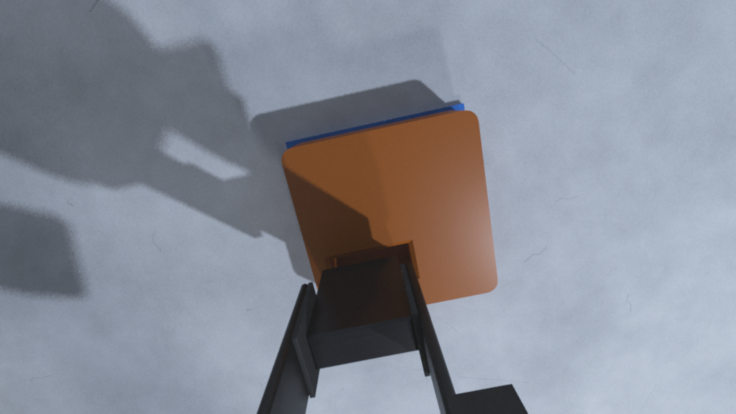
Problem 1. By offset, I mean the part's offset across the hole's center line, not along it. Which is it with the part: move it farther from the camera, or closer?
Move it closer to the camera, 2.2 mm.
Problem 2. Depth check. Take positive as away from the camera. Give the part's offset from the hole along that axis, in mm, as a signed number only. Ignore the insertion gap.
+2.2
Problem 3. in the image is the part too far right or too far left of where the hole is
too far left
